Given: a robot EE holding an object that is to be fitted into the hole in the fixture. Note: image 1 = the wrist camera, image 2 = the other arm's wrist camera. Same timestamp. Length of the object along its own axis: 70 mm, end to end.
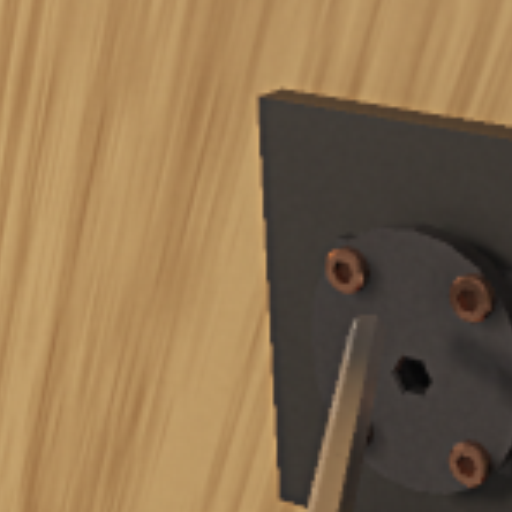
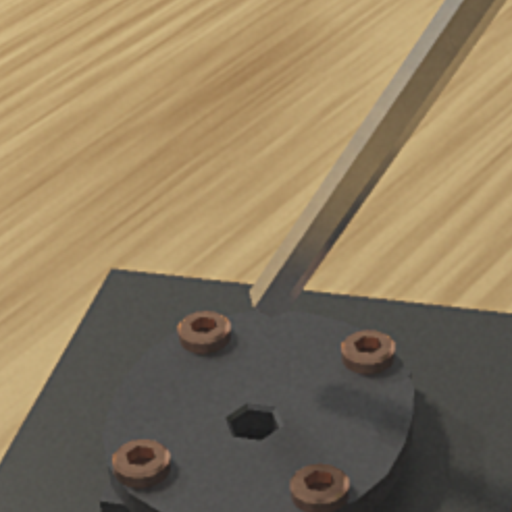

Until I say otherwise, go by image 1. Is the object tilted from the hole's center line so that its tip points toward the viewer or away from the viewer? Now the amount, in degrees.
Away, 25 degrees
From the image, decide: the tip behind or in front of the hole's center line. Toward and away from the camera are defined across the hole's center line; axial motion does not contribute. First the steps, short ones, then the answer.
Image 1: tip at (368, 329), hole at (412, 378)
Image 2: tip at (266, 303), hole at (254, 421)
Let g be the gap along the axis, d the offset away from image 1's camera, and s the offset downward in image 1
s ≈ -6.5 mm
In image 1 it looks 1.3 mm out along the axis: 0.64 g + 0.77 d + 0.02 s = 1.3
In image 2 it looks 10.2 mm out along the axis: 0.76 g - 0.19 d - 0.62 s = 10.2
Solving: g = 7.1 mm, d = -4.0 mm
=> In front
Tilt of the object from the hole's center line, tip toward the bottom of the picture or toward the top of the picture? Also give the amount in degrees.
Up, 18 degrees
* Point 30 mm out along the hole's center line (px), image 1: (232, 484)
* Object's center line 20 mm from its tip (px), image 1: (350, 413)
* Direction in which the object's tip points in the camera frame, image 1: [0.02, -0.51, 0.86]
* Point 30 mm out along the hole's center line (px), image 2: (230, 114)
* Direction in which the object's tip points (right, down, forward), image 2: [-0.42, 0.56, 0.71]
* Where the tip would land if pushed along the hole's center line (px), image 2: (271, 366)
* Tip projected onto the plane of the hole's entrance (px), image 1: (407, 308)
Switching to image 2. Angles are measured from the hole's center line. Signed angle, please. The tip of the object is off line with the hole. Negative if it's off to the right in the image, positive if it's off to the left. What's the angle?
28°
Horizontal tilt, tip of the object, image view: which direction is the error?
Left
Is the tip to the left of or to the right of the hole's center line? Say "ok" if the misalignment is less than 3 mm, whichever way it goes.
ok
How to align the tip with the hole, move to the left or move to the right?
Left
